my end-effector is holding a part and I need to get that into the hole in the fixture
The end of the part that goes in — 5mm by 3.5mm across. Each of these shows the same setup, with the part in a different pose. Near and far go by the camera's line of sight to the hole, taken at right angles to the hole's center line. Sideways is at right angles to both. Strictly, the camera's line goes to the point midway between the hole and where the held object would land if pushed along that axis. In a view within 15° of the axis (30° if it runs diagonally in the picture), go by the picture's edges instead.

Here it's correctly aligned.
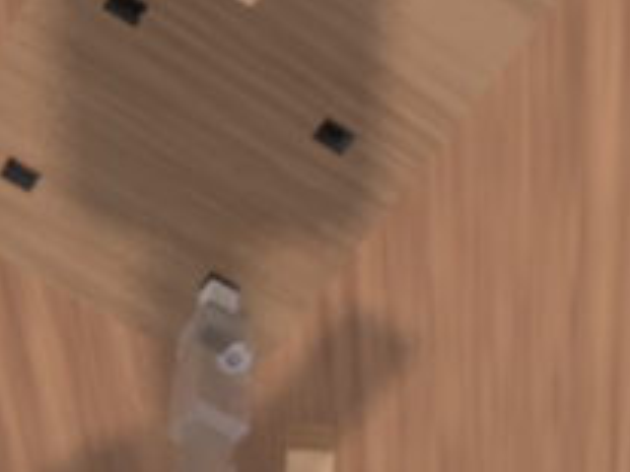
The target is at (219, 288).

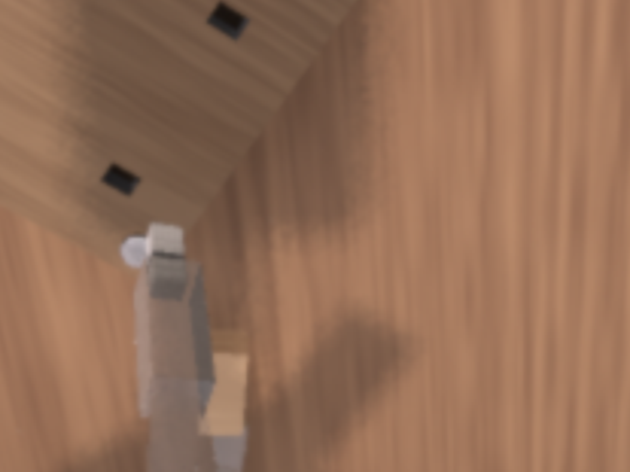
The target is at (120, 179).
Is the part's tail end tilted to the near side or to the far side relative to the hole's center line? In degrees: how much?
Far side, 8°

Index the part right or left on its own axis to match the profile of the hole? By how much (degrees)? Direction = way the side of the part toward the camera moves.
Right, 18°

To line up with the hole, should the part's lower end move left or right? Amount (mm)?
Left, 8.4 mm

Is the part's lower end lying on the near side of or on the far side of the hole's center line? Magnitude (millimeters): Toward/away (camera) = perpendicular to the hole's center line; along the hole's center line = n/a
Far side, 2.2 mm
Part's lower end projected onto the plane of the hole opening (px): (168, 200)
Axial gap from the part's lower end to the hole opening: 10.8 mm

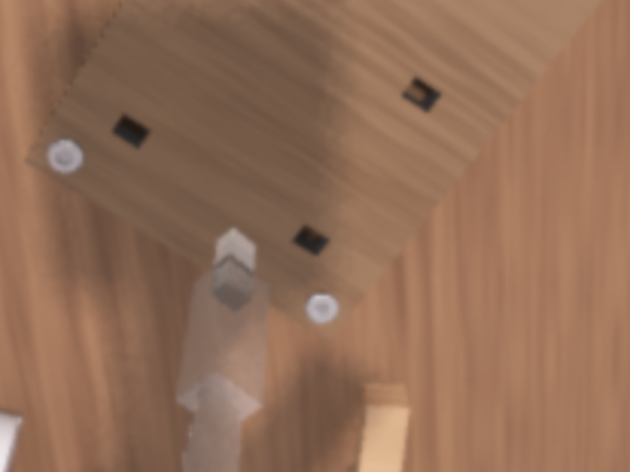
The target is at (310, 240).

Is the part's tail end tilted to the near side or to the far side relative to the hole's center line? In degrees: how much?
Far side, 11°

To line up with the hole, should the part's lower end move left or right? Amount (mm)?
Right, 12.6 mm

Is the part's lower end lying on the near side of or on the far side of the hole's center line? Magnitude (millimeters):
Near side, 9.1 mm
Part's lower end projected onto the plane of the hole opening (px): (239, 195)
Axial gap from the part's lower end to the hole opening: 18.0 mm

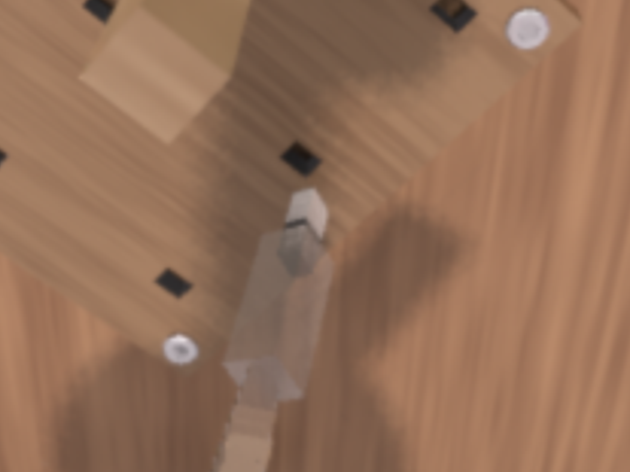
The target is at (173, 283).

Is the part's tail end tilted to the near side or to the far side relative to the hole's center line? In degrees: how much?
Far side, 10°

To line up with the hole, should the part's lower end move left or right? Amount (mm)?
Left, 19.6 mm

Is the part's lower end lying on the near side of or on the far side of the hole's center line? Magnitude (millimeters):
Near side, 23.6 mm
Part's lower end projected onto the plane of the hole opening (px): (312, 189)
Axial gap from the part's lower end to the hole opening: 3.2 mm

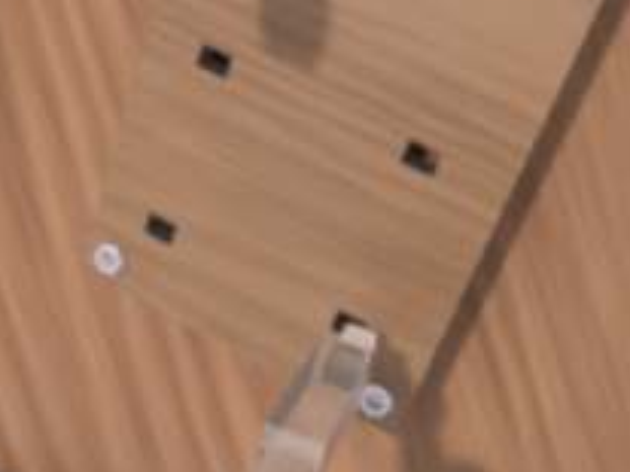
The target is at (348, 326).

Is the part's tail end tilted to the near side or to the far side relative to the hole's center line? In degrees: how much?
Far side, 1°

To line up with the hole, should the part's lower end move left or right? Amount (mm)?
Left, 2.5 mm

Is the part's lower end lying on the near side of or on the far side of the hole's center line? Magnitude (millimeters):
Near side, 2.8 mm
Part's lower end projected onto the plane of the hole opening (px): (369, 324)
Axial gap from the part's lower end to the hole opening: 4.5 mm

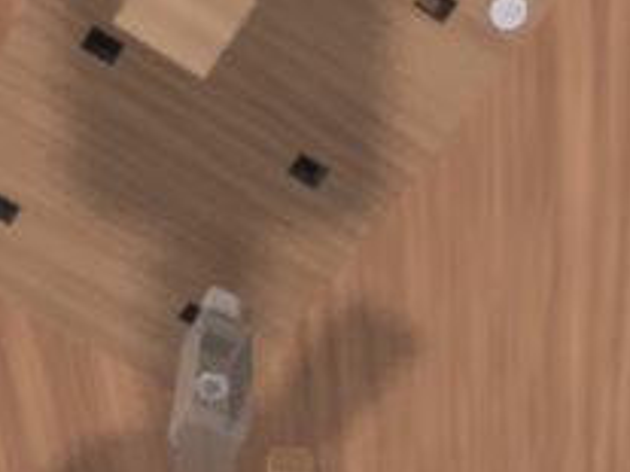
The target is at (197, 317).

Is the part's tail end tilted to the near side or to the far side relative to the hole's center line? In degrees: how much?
Near side, 1°

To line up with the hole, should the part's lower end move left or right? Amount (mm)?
Left, 3.7 mm

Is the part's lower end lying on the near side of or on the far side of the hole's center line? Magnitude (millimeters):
Near side, 5.4 mm
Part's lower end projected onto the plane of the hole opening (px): (221, 292)
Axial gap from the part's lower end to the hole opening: 1.9 mm

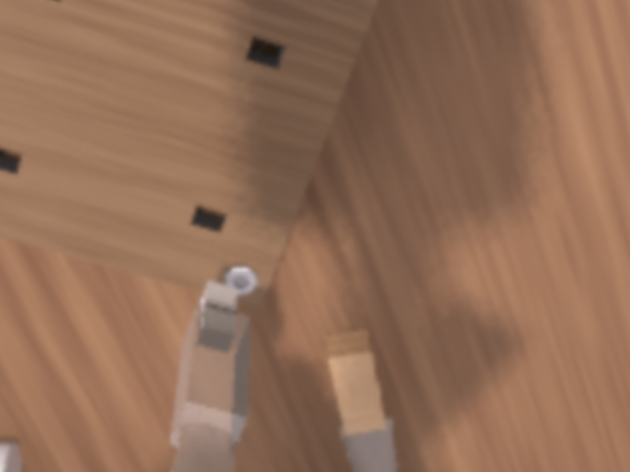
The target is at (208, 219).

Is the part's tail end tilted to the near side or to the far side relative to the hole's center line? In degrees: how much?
0°

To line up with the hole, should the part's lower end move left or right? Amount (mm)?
Left, 3.0 mm

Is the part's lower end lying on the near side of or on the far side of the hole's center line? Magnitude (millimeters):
Far side, 3.2 mm
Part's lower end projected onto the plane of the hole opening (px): (223, 236)
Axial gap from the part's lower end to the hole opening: 18.9 mm

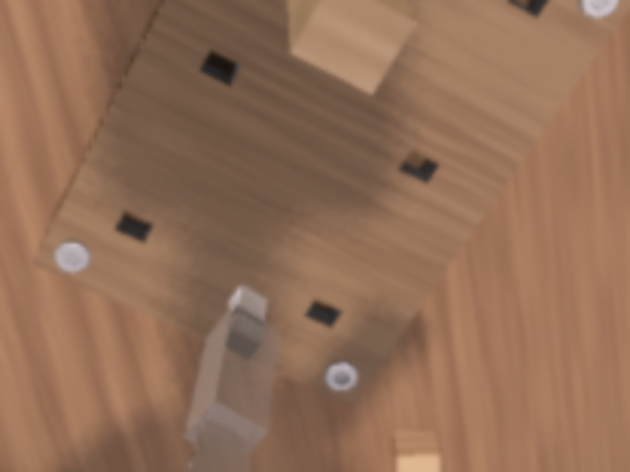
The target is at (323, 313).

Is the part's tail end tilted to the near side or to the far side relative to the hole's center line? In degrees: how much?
Near side, 1°

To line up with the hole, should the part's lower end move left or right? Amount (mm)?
Right, 12.8 mm

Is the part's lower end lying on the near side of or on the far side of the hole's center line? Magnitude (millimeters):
Near side, 11.3 mm
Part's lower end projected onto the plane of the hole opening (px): (250, 261)
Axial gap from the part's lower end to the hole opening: 12.0 mm
